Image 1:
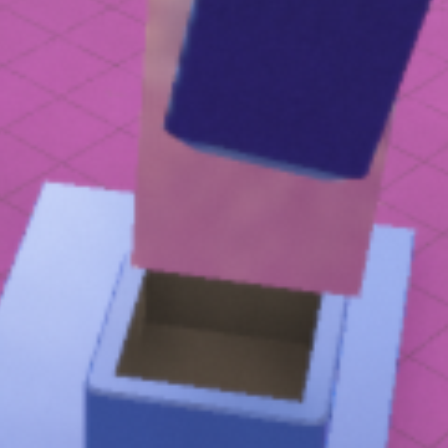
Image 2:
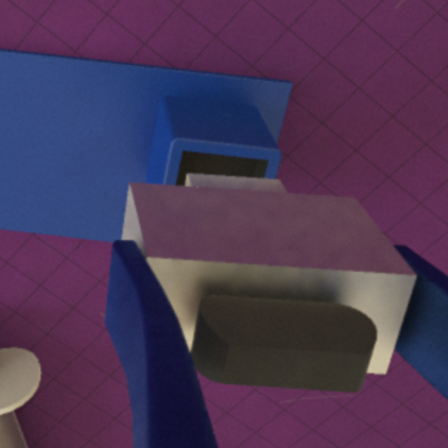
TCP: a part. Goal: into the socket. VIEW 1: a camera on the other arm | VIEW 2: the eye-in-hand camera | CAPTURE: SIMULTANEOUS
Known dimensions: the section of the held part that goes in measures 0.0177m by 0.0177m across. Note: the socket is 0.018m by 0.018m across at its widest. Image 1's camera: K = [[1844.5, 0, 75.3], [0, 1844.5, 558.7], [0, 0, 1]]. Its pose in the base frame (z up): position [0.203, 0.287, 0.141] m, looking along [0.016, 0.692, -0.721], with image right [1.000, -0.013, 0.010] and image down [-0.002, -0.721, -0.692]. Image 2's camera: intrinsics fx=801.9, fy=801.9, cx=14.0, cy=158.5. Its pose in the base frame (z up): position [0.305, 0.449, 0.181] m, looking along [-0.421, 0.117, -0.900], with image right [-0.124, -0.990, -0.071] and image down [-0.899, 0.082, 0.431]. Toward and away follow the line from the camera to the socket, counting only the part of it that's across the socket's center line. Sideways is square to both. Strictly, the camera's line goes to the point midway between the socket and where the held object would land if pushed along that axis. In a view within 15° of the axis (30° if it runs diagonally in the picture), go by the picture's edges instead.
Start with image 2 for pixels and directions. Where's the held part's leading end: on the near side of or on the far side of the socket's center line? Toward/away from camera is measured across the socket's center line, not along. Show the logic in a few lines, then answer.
Image 2: tip at [224, 215], socket at [216, 193]
Image 1: tip at [261, 203], socket at [221, 329]
Let g be the gap along the axis, d the offset away from image 2's camera, and s the offset to the right in image 2
s ≈ 0.1 mm
In image 2 it looks 4.6 mm out along the axis: 0.49 g + 0.87 d = 4.6
In image 1 it looks 11.8 mm out along the axis: 0.78 g - 0.23 d - 0.58 s = 11.8
Solving: g = 14.4 mm, d = -2.8 mm
So: near side
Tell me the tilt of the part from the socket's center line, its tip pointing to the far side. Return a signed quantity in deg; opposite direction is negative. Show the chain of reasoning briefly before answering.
If it were straight, the part would be seen about 31° from end-on
It's seen about 31° from end-on
Its back end leans 31 - 31 = 0°
So: 0
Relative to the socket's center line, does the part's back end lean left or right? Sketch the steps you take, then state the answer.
Tip at [224, 215]
30 mm back along its center line: [263, 302]
If it were straight, that would be at [254, 306]
The difference has a component of 9.2 px right
At about 6.32 px/mm, that's 9.2 / 6.32 = 1.5 mm
Its back end leans asin(1.5 / 30) = 3° that way, so its tip points left
So: right
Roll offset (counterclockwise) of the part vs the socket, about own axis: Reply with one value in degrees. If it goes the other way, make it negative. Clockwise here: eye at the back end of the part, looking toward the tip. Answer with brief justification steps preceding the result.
Across its tip, its midline runs from [181, 212] to [267, 218]
Matched to the socket, that would run from [182, 211] to [266, 219]
So it's rolled about 2° counterclockwise
So: 2
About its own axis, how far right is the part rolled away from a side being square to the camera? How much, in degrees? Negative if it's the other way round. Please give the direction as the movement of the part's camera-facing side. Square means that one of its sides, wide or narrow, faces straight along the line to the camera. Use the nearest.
30
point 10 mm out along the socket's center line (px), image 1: [229, 246]
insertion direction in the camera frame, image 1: [-0.01, 0.69, 0.72]
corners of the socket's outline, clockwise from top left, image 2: [182, 150], [268, 160], [249, 233], [167, 224]
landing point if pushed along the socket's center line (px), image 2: [213, 181]
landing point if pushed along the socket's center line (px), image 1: [249, 325]
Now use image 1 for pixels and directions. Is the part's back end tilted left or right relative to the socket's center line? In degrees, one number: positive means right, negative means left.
1
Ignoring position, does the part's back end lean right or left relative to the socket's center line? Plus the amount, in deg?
1 deg right
